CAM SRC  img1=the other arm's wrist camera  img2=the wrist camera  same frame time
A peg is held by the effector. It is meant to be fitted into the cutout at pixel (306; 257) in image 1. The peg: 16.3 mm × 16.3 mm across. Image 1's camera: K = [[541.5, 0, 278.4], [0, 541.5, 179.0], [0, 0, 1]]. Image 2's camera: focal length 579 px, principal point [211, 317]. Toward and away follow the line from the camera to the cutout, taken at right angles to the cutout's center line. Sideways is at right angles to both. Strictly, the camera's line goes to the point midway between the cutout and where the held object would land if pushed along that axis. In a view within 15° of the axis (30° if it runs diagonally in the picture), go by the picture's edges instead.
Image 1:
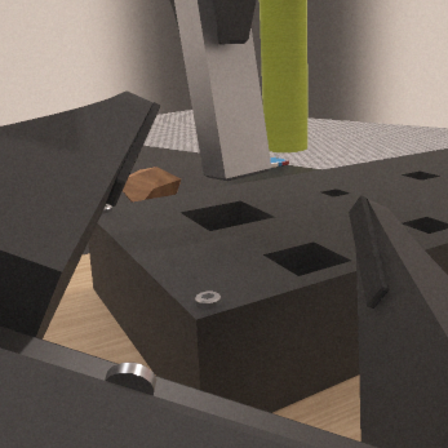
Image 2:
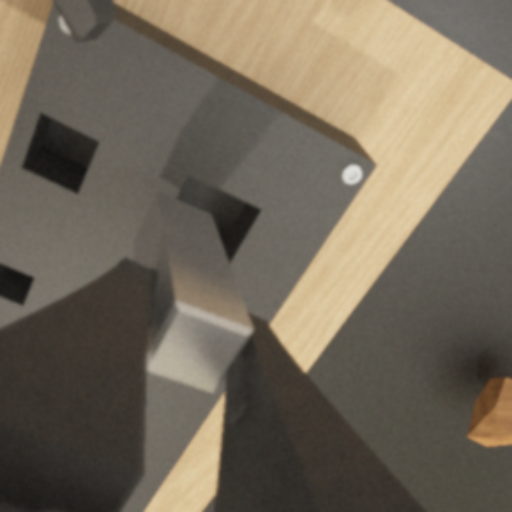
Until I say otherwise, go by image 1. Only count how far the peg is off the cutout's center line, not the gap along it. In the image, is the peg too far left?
Yes

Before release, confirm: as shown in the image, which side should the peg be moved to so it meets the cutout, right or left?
Right

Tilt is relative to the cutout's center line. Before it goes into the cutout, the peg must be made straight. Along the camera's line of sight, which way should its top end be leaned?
Toward the camera

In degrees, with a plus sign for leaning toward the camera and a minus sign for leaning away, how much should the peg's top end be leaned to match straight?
+4°

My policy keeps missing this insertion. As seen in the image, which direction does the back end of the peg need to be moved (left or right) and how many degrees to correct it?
Right, 7 degrees

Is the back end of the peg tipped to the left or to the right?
left

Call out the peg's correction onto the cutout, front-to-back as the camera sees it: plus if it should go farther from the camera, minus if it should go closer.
-30 mm

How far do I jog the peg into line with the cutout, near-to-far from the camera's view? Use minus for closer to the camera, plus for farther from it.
-30 mm

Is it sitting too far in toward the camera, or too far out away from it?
Too far out away from it
